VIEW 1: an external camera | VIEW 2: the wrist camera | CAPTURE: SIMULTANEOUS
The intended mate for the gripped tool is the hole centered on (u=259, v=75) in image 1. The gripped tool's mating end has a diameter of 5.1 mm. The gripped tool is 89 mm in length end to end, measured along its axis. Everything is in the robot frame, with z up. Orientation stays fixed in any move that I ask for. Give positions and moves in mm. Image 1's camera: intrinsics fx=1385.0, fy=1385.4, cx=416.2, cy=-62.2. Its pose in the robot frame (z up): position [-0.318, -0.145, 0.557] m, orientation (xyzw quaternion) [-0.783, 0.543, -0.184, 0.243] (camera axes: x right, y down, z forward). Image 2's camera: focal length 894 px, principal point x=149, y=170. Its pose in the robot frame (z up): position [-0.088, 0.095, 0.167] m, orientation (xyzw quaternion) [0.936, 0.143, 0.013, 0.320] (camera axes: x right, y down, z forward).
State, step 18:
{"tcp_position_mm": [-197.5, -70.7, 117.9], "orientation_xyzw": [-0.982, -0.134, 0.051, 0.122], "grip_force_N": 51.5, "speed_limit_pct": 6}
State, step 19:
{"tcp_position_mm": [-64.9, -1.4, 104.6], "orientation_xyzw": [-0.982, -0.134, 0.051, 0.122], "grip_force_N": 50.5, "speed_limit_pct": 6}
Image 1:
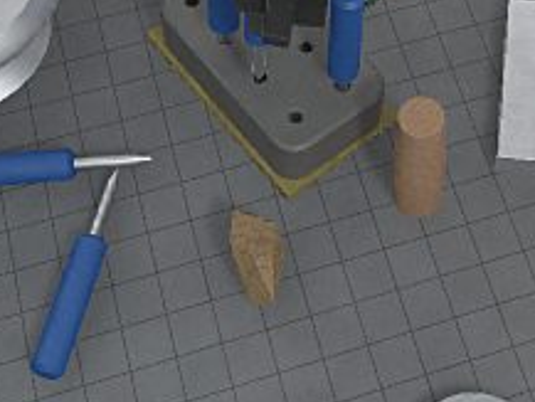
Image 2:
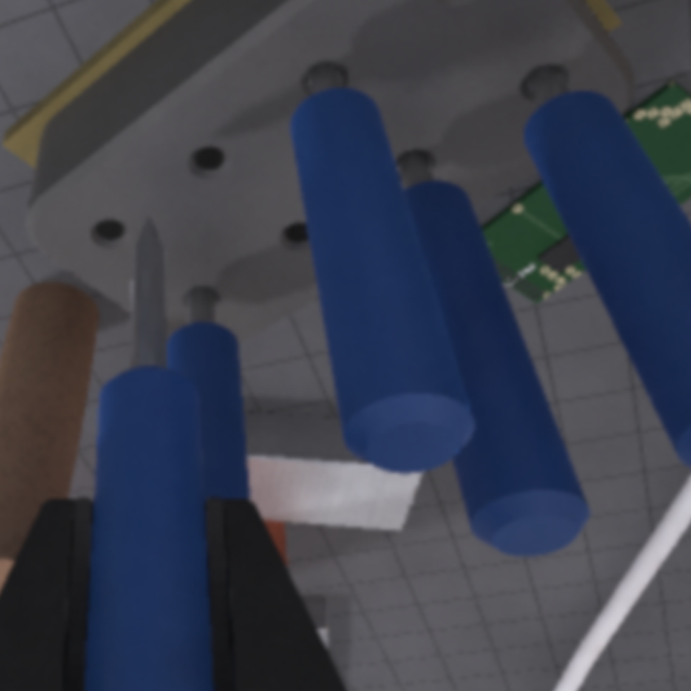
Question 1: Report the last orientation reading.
[-0.982, -0.134, 0.051, 0.122]

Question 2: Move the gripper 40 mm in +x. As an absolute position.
[-24.9, -1.4, 104.6]

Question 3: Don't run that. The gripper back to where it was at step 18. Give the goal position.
[-197.5, -70.7, 117.9]

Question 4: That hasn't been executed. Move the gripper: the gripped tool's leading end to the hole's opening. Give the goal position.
[-56.1, 3.0, 91.2]
